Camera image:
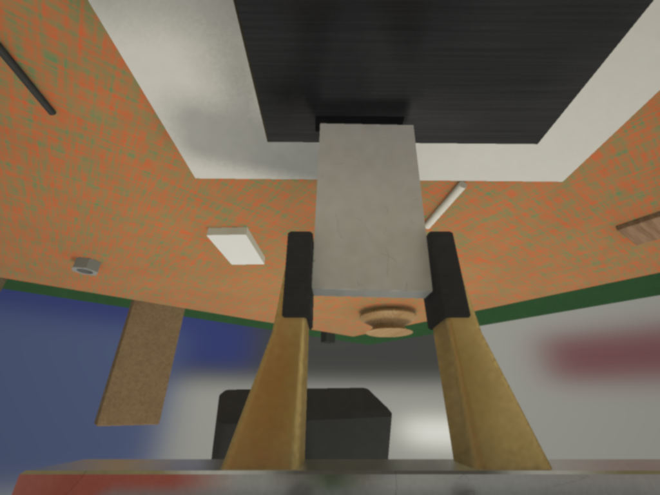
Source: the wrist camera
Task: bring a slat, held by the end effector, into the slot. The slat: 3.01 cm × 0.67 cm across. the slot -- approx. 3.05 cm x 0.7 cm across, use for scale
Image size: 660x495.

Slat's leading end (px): (365, 131)
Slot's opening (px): (358, 124)
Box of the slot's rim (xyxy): [314, 115, 404, 132]
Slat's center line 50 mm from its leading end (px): (369, 273)
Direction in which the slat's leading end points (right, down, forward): [0.03, -0.91, 0.41]
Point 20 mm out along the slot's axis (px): (360, 169)
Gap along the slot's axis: 5.7 mm
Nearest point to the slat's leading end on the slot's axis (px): (359, 136)
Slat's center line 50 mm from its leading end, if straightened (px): (373, 271)
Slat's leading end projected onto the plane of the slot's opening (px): (365, 119)

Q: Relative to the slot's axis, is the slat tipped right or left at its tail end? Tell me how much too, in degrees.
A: Left, 1 deg

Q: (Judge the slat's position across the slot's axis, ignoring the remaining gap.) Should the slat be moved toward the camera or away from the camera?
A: away from the camera

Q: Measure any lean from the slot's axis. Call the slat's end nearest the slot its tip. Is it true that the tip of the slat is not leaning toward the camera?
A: No

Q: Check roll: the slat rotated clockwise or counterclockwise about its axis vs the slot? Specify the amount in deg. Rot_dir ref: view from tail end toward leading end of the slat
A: 0 deg

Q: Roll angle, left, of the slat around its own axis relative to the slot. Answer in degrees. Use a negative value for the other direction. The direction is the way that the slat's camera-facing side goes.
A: 0
